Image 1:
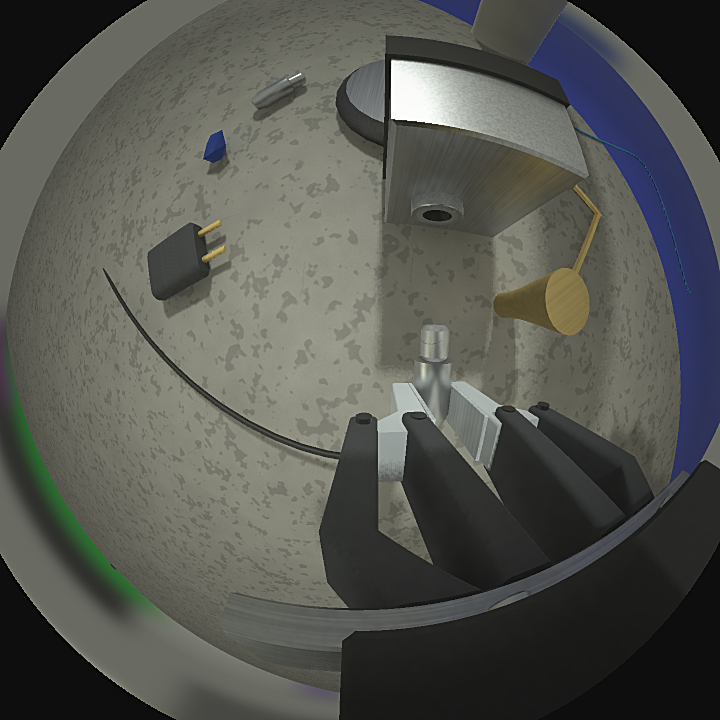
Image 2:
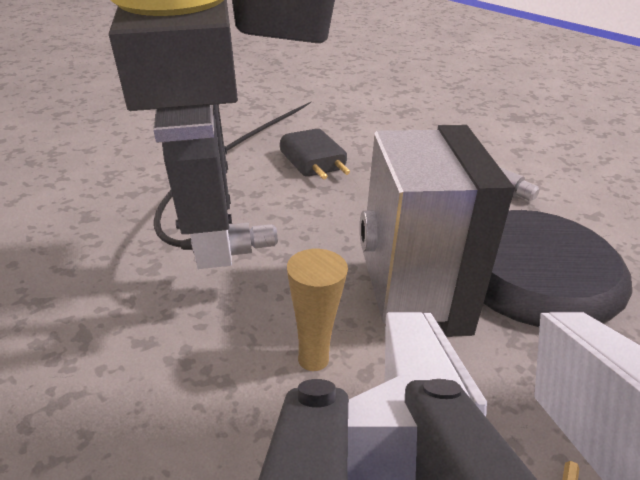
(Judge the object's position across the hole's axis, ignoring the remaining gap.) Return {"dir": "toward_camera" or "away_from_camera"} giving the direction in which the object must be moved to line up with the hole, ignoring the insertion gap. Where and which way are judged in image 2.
{"dir": "away_from_camera"}
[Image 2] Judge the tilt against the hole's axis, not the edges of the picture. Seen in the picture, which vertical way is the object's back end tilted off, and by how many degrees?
Down, 4°
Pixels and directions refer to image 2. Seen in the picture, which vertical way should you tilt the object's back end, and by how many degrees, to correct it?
Up, 4°
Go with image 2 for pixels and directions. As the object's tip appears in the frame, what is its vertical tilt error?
Tip tilted up
